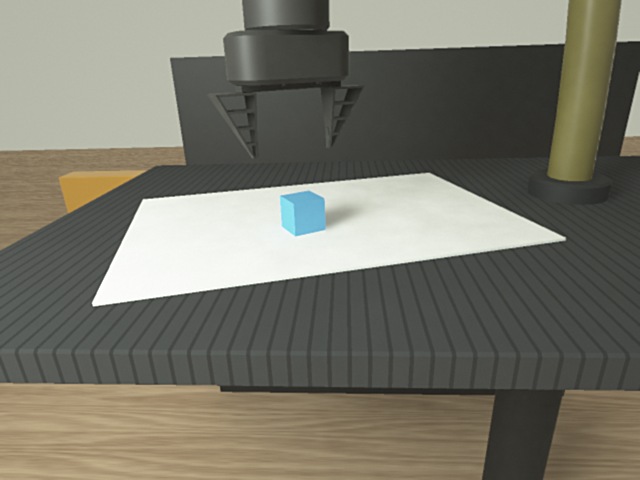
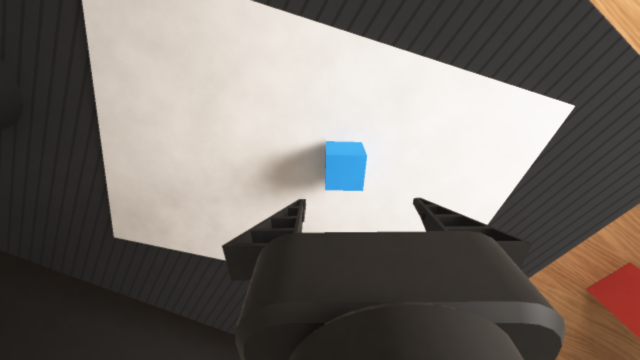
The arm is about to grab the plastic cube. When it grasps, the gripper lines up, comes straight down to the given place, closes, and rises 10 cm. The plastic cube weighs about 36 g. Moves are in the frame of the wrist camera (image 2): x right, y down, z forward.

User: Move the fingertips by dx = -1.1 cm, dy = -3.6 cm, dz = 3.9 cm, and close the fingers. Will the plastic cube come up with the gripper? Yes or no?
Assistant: Yes
